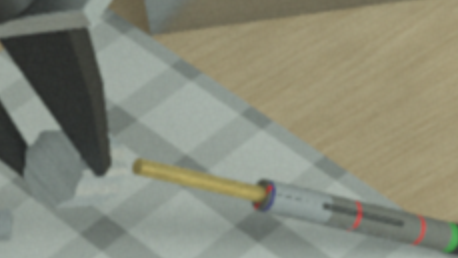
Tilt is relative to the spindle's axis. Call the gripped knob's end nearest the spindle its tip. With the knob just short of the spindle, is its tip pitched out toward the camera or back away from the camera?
Back away from the camera
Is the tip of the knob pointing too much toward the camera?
No
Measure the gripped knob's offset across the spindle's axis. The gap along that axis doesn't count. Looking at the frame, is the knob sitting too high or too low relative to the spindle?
Too low
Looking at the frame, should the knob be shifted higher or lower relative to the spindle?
Higher
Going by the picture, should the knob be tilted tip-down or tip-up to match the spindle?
tip-down
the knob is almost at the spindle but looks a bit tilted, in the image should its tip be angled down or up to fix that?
its tip should be angled down.
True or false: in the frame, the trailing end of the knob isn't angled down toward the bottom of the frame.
False
